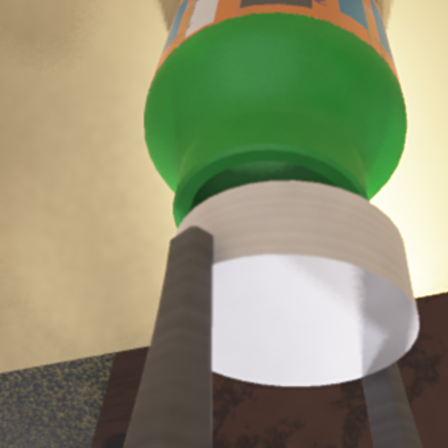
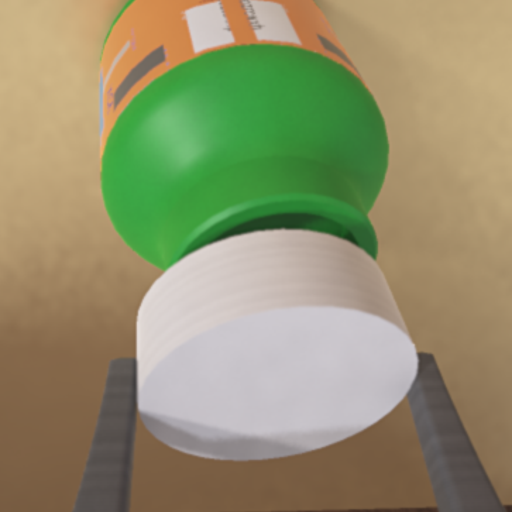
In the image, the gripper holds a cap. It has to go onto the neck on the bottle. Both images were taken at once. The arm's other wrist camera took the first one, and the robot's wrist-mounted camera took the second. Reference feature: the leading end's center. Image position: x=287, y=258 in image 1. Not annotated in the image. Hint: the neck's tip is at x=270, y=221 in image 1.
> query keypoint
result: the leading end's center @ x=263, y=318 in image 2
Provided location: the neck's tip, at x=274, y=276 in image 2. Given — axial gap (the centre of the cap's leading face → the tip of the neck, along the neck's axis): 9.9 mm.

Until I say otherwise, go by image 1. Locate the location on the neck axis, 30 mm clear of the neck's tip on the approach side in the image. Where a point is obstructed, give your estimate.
x=265, y=328
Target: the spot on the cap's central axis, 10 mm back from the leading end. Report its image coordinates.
x=287, y=295
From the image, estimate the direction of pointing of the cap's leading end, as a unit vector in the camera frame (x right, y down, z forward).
[0.06, -0.69, 0.72]
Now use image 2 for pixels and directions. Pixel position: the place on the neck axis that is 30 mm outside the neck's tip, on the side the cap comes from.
x=307, y=395
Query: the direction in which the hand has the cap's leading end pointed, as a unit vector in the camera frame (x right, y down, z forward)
[-0.12, -0.67, 0.73]
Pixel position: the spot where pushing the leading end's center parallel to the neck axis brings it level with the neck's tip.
x=254, y=283
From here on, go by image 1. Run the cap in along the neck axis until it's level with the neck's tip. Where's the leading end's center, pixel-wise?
x=287, y=227
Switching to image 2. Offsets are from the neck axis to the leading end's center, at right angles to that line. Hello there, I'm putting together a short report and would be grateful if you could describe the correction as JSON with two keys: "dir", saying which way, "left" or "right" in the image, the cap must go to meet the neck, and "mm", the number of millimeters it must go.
{"dir": "right", "mm": 5}
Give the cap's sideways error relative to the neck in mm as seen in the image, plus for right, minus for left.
-5 mm
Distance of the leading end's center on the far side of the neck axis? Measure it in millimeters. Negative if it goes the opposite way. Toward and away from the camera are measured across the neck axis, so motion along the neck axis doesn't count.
1
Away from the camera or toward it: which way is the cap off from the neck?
away
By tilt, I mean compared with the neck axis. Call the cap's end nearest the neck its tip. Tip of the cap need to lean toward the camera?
Yes
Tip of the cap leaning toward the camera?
No
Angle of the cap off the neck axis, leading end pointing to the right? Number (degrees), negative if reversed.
1
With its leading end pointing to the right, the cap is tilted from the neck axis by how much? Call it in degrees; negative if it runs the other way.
1
